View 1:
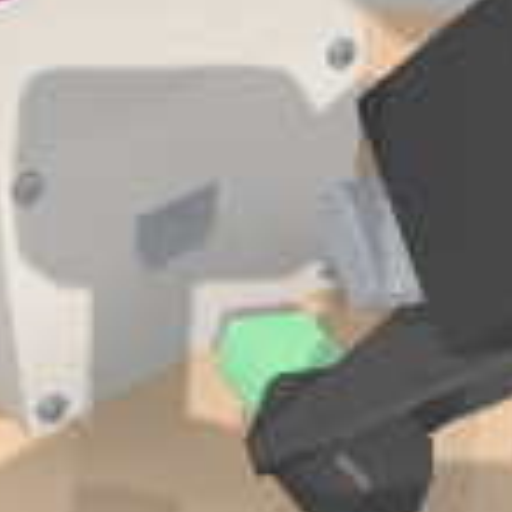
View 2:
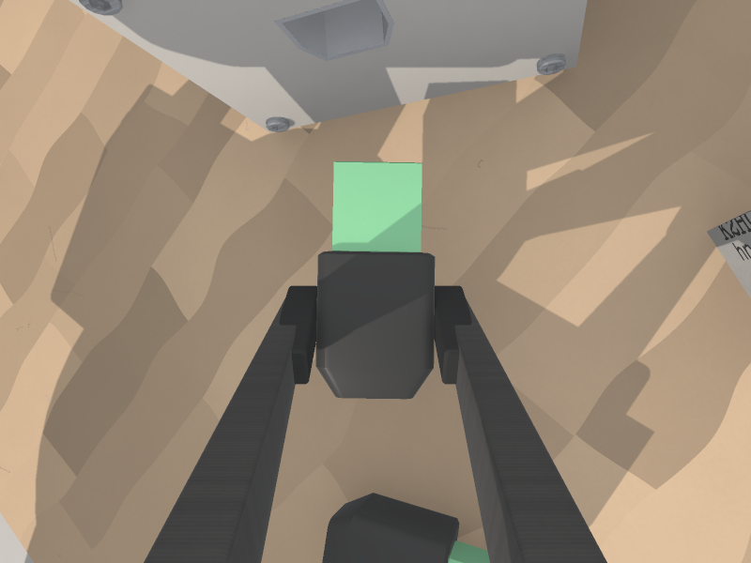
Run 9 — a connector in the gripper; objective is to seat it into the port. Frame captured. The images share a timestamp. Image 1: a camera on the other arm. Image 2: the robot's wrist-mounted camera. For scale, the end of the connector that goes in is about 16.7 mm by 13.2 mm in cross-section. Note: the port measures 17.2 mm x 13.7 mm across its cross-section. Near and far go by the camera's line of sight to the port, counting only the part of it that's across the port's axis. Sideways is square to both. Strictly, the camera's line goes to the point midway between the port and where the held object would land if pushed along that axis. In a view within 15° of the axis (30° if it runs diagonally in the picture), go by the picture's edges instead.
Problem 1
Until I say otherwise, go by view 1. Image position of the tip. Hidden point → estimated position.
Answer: (255, 343)
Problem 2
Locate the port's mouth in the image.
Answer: (176, 229)
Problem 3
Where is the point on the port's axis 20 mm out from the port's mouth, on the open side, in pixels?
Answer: (239, 287)
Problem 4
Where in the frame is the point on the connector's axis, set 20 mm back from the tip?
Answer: (313, 411)
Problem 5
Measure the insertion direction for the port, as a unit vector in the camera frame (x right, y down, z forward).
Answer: [-0.64, -0.59, 0.49]
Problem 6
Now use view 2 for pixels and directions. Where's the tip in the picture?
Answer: (377, 171)
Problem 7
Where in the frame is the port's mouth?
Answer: (341, 31)
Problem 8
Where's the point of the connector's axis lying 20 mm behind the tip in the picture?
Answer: (376, 268)
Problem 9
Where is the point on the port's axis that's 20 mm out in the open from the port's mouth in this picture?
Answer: (348, 136)
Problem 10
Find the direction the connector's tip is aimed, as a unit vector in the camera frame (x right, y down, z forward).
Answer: [0.02, -1.00, 0.04]
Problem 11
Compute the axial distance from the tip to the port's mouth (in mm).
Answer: 23.2
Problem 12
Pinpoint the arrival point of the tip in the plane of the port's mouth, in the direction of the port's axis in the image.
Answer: (369, 62)
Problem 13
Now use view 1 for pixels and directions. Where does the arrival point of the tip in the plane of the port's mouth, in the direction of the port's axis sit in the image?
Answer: (184, 274)
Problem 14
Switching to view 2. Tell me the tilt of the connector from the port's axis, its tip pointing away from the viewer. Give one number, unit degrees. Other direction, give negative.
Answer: -2
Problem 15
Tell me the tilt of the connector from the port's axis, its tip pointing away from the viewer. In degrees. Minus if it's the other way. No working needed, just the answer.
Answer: -2
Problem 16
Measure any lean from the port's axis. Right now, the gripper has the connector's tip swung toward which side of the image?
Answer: Right
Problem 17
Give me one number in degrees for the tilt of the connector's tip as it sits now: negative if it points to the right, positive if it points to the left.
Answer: -5°
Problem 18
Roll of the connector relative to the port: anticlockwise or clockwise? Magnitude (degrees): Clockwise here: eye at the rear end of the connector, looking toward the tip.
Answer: 19 deg clockwise
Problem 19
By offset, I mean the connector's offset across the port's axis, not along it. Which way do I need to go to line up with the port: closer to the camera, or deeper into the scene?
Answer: Closer to the camera.
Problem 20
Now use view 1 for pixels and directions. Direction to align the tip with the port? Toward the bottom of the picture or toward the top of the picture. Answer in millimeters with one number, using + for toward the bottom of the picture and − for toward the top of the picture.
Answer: -5.3
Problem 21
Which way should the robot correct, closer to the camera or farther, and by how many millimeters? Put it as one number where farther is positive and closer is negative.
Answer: -11.0 mm
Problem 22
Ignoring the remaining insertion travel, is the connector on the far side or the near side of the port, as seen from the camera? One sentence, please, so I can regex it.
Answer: It is on the far side.
